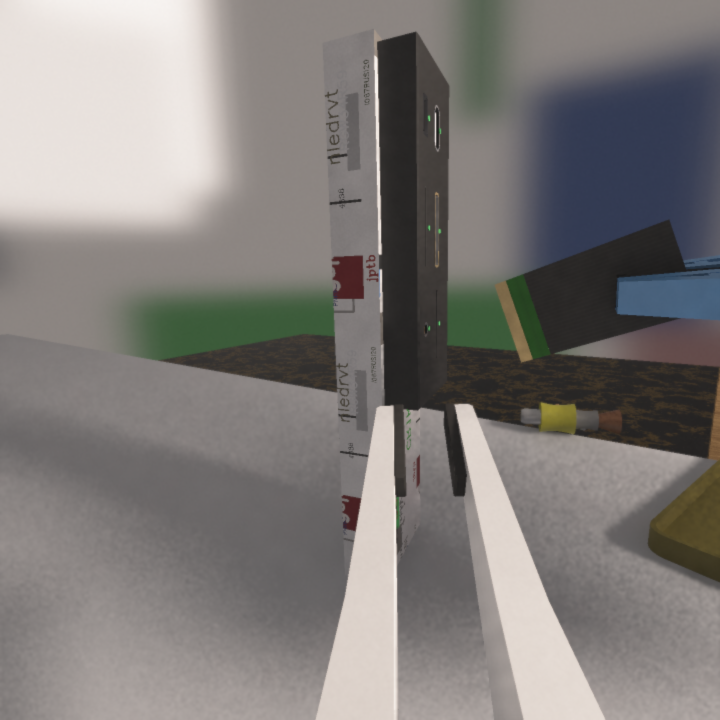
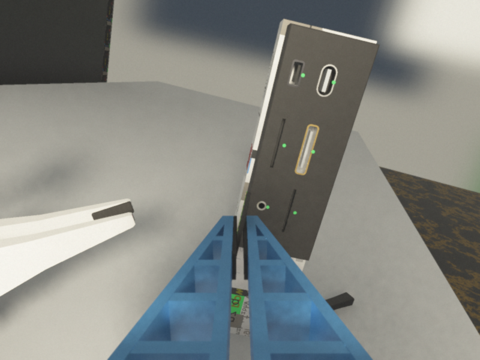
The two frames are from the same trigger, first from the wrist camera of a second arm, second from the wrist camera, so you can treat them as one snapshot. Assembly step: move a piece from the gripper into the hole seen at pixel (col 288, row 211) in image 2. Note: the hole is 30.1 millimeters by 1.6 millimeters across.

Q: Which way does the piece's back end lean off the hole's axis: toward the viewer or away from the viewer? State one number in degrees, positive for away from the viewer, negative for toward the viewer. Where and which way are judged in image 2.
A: -20

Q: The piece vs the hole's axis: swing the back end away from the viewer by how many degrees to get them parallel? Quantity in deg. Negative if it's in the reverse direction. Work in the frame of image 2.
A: 20

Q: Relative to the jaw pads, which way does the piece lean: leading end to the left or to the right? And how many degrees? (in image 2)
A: 1° left

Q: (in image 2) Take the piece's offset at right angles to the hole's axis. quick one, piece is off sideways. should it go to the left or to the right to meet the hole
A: to the right

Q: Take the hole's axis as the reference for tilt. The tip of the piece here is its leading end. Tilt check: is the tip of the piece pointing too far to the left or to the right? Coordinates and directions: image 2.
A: left

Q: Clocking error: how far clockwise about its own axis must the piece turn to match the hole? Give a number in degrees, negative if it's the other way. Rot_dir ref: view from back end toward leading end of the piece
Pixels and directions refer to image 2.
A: -1

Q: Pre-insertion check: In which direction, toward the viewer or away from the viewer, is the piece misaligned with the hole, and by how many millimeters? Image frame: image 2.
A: Toward the viewer, 16.2 mm

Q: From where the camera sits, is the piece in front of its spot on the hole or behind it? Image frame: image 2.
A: in front

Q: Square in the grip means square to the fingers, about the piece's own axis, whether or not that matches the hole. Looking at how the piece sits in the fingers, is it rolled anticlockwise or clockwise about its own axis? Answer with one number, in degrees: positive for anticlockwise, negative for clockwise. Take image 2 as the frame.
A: -13
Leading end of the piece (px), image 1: (508, 323)
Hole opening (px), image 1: (436, 324)
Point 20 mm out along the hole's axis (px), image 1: (481, 325)
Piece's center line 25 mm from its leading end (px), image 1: (584, 298)
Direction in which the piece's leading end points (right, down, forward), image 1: [-0.82, 0.28, 0.49]
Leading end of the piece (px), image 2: (240, 217)
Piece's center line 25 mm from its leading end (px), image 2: (241, 222)
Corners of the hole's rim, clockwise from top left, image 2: (293, 189), (296, 190), (284, 232), (281, 231)
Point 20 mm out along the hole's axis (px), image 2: (293, 225)
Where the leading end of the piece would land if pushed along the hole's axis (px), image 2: (241, 194)
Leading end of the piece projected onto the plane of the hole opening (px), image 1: (415, 322)

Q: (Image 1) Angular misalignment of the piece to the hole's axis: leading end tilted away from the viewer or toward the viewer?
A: Away

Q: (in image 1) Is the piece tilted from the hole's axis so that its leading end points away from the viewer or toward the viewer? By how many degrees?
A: 6° away
